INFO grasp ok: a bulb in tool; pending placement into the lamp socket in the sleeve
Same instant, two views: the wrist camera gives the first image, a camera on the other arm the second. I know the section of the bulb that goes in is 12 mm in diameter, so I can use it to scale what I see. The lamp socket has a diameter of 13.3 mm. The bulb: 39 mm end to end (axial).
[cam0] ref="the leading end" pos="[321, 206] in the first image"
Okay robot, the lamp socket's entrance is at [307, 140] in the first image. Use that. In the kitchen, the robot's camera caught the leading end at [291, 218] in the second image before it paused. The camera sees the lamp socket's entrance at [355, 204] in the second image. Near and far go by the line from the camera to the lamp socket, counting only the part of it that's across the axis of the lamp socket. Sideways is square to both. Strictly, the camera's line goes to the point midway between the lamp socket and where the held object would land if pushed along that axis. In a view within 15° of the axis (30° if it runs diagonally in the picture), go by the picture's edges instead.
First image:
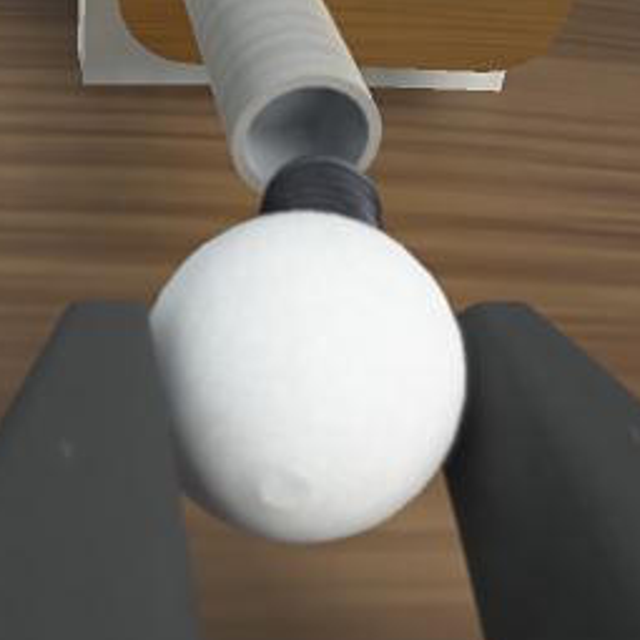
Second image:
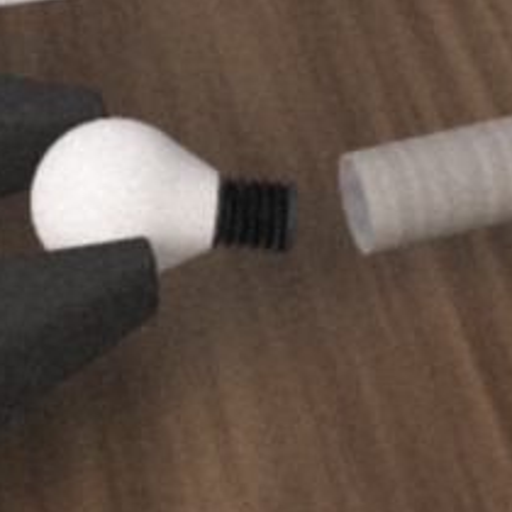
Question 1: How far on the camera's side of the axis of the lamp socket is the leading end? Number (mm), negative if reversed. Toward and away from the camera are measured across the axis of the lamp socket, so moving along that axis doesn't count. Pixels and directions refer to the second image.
-1
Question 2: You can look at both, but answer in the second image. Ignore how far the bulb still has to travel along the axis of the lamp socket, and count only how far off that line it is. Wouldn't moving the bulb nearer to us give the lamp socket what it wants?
Yes
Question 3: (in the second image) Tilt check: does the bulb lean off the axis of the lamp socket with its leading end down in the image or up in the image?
Down
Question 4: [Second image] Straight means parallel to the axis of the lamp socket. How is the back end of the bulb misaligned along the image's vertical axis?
Tilted up
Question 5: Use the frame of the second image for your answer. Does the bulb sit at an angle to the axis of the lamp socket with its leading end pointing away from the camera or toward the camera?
Toward
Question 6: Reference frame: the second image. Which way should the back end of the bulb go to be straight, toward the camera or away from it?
Toward the camera, by 6°.
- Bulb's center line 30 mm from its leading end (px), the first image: [297, 403]
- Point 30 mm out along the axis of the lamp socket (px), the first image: [383, 350]
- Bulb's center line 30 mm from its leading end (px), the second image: [95, 199]
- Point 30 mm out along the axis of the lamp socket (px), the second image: [166, 248]
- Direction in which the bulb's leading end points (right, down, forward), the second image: [0.99, 0.10, 0.11]
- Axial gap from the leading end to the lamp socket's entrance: 10 mm
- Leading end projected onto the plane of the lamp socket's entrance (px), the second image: [353, 203]
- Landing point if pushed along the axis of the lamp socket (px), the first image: [299, 145]
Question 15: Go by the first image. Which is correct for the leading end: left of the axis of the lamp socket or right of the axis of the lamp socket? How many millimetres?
Left, 1 mm
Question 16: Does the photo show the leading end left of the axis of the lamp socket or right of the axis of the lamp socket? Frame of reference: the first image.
Left
